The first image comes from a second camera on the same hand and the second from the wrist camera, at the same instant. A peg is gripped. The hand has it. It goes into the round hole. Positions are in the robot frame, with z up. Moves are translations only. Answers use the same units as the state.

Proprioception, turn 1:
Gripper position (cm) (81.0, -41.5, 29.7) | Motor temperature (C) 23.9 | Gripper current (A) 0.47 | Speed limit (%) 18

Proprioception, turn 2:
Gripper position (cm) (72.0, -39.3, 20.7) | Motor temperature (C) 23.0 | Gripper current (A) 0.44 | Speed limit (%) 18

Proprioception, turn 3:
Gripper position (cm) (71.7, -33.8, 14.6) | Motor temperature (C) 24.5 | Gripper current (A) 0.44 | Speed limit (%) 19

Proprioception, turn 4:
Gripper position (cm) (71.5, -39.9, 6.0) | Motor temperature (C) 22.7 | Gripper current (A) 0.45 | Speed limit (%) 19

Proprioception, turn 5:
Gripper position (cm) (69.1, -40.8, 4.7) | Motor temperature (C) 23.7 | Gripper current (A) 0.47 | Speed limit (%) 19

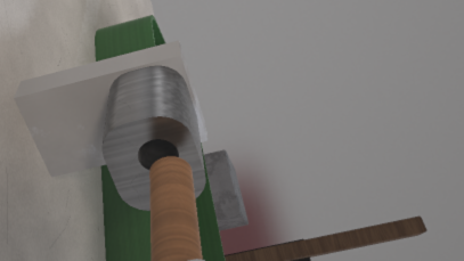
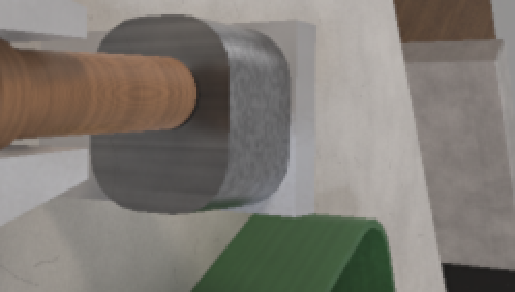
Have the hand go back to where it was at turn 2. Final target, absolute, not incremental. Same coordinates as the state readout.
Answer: (72.0, -39.3, 20.7)
